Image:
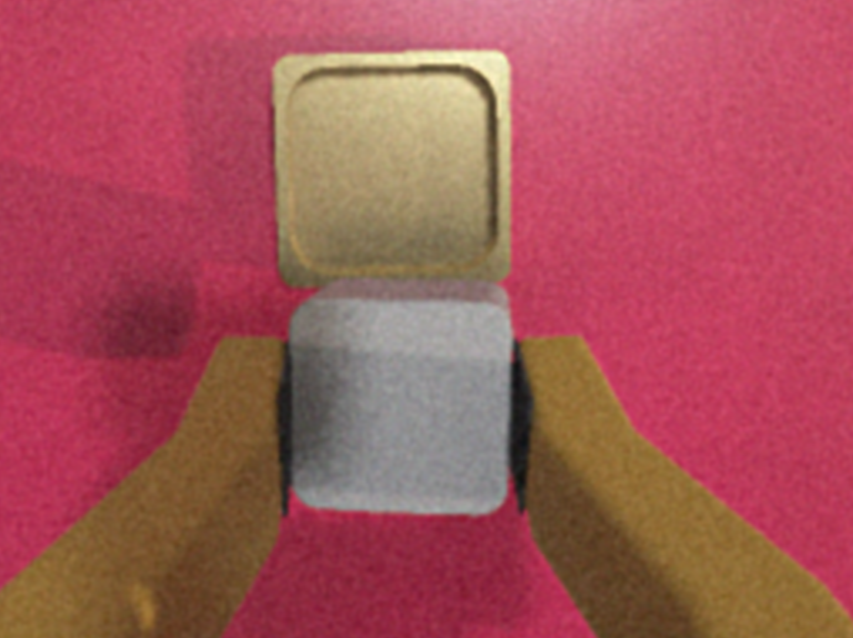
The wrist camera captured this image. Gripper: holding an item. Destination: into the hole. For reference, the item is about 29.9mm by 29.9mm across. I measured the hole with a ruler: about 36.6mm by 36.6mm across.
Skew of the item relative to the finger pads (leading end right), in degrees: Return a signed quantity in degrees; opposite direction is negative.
7
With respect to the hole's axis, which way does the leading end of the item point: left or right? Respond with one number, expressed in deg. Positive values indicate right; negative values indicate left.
7
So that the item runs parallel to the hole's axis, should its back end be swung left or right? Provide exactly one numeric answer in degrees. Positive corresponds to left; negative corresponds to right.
-7
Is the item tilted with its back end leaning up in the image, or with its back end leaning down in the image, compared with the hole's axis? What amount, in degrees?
Up, 5°
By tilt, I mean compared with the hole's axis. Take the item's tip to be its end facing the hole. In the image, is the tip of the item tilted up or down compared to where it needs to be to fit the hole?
down
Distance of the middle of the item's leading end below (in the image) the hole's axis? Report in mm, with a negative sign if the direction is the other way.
30
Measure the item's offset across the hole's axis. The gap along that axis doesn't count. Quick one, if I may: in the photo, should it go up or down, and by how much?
Up, 30 mm
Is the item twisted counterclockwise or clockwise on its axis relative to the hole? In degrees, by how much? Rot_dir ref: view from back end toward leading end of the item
Clockwise, 1°
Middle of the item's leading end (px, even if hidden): (413, 372)
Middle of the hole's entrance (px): (393, 170)
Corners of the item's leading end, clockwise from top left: (322, 280), (507, 283), (503, 461), (323, 456)
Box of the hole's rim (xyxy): [285, 63, 499, 276]
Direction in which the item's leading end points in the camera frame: [0.12, 0.04, 0.99]
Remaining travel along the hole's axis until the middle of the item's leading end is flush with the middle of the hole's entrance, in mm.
Unclear when looking along the axis: about 5 to 24 mm. A side view would settle it.
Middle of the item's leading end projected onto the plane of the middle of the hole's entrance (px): (409, 340)
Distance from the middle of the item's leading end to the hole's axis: 30 mm
